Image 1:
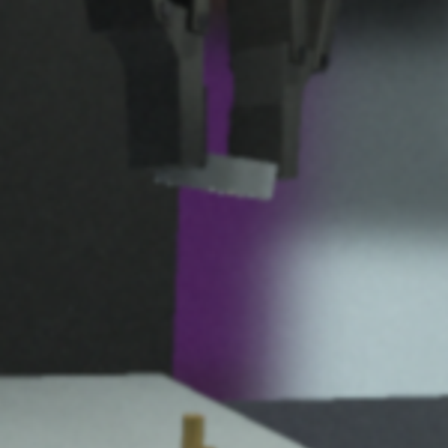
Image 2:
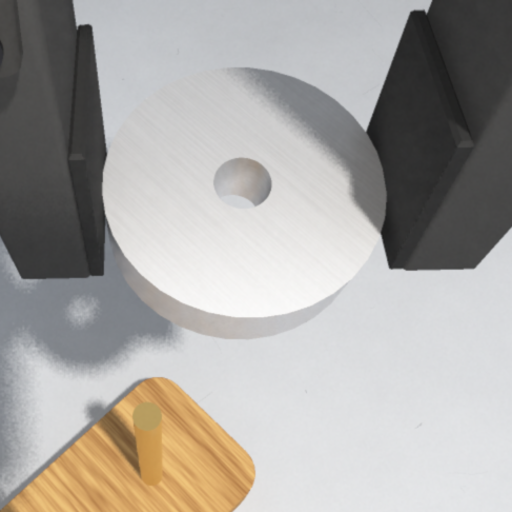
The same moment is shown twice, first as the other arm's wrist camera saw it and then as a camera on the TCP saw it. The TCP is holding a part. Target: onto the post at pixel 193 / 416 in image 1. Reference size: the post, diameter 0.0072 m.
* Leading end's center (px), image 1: (212, 189)
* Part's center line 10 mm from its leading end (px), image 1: (217, 157)
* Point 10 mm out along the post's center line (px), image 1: (194, 384)
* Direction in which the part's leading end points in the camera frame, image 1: [-0.16, 0.96, 0.23]
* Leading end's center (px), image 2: (233, 218)
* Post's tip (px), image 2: (147, 416)
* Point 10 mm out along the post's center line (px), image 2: (146, 402)
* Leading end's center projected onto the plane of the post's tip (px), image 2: (206, 384)
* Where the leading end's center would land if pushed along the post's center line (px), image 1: (203, 406)
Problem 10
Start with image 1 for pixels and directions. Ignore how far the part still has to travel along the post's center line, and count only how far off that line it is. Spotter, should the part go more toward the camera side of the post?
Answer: Yes
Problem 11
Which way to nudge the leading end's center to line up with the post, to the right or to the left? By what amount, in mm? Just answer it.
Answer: Left, 3 mm
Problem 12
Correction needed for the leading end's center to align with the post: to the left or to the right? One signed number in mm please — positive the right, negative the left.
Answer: -3
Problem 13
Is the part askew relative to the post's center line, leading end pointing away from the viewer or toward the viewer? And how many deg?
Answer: Away, 5°
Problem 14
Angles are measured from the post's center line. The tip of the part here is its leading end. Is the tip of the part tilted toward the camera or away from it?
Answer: away
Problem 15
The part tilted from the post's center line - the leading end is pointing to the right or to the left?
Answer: Left
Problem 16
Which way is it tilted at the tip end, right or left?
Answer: left
